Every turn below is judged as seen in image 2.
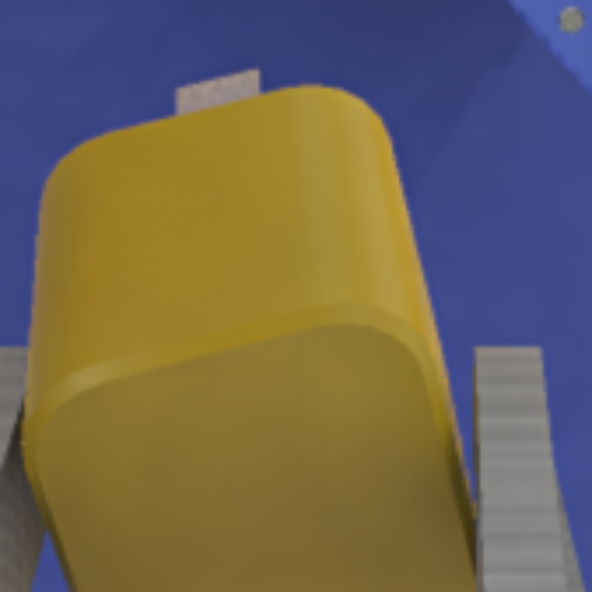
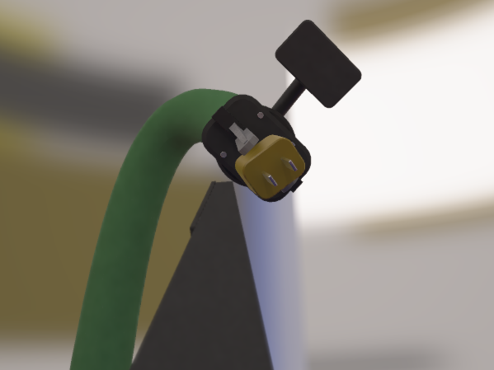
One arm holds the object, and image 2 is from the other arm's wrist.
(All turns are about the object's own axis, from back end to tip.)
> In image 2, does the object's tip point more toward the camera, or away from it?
toward

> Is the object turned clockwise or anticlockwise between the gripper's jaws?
clockwise
